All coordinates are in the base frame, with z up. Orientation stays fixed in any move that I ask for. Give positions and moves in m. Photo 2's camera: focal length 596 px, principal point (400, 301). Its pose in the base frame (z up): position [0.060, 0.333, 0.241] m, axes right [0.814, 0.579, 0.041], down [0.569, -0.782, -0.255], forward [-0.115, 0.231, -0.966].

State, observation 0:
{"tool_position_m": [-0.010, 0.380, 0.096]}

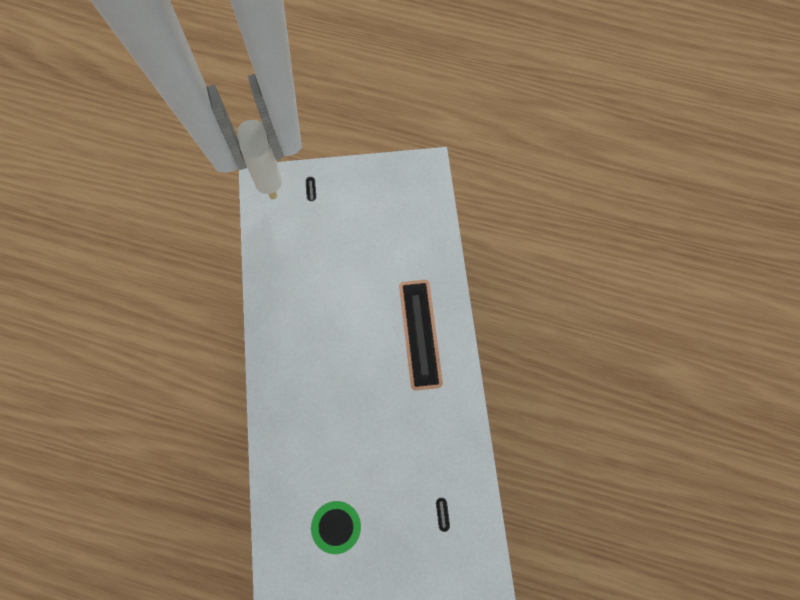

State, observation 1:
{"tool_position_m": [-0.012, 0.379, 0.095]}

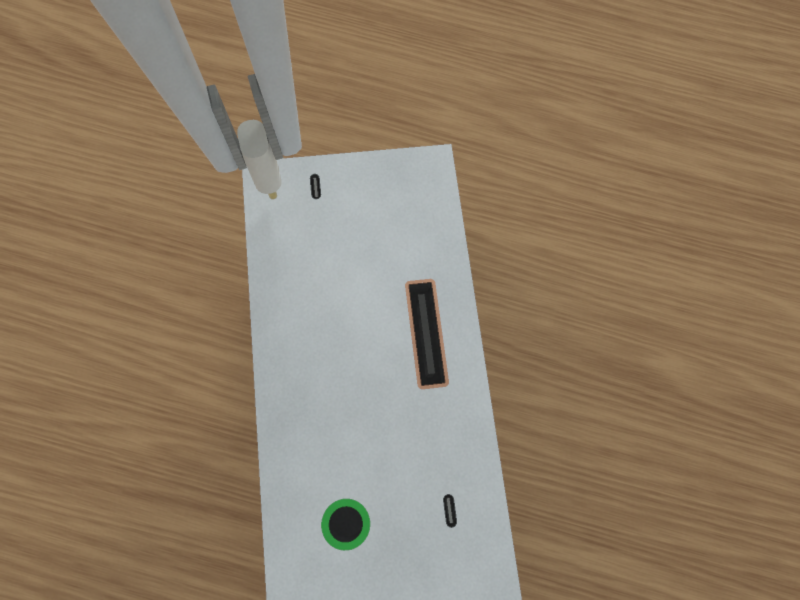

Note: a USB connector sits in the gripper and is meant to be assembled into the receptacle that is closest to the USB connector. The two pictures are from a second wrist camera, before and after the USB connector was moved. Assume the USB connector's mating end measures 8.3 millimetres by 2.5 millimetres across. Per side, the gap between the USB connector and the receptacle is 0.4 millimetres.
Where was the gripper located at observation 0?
[-0.010, 0.380, 0.096]
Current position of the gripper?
[-0.012, 0.379, 0.095]
